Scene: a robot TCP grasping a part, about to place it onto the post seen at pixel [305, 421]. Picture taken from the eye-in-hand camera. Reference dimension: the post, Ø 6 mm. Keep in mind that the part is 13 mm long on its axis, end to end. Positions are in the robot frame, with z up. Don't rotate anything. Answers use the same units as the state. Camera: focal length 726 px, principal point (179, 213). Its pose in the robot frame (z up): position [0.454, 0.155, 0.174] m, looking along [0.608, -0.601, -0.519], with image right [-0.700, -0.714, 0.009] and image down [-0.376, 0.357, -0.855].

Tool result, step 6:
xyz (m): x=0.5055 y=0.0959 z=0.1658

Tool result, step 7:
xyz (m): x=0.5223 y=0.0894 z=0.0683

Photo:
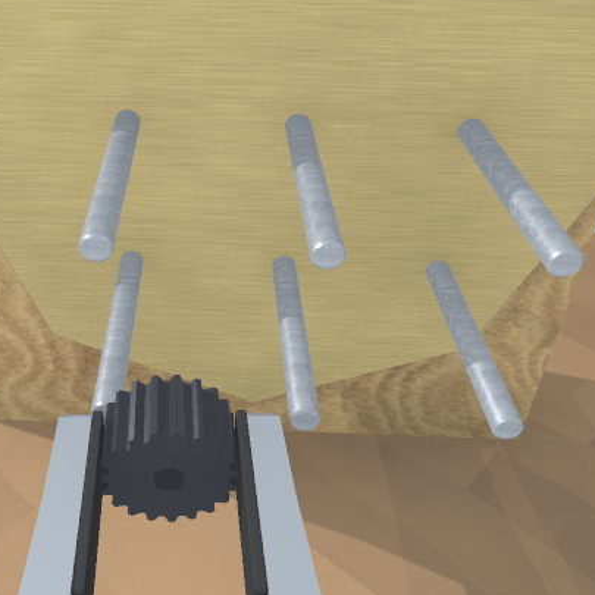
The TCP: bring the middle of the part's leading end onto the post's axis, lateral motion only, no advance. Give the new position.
x=0.5029 y=0.0712 z=0.0661
